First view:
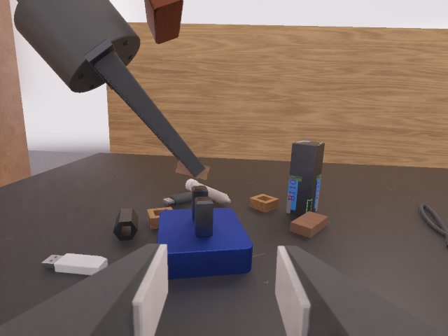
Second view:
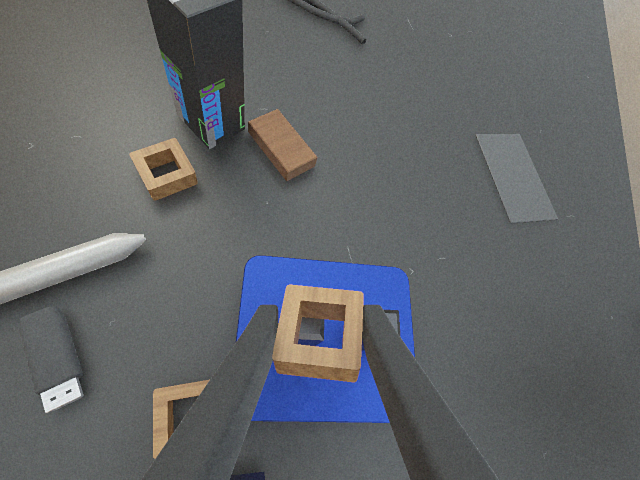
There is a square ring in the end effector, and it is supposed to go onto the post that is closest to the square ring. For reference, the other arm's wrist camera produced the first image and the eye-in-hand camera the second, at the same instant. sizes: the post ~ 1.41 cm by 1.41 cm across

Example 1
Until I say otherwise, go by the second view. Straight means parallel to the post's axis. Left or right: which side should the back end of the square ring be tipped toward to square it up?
Right
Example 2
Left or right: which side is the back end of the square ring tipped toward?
Left
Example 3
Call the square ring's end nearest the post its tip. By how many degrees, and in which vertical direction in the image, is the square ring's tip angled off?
15.7° down
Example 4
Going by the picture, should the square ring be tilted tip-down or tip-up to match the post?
tip-up
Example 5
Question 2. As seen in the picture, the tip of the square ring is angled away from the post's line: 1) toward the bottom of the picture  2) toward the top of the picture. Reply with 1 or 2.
1
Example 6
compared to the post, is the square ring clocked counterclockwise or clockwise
clockwise
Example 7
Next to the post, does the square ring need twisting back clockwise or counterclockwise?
counterclockwise
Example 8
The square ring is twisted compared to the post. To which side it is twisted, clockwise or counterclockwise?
Clockwise
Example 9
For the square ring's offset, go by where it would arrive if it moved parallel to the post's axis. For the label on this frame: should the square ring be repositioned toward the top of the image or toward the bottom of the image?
Top
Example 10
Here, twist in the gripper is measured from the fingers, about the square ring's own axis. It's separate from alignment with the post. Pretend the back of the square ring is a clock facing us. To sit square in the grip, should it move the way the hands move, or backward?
It should move backward, 6.5°.
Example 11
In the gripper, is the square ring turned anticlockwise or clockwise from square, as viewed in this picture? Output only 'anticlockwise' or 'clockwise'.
clockwise
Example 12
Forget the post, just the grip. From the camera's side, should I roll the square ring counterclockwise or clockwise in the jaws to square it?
counterclockwise
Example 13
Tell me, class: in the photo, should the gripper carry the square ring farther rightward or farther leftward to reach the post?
It should carry it farther leftward.
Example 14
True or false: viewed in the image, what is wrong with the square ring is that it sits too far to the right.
True
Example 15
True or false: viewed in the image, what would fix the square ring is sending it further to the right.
False
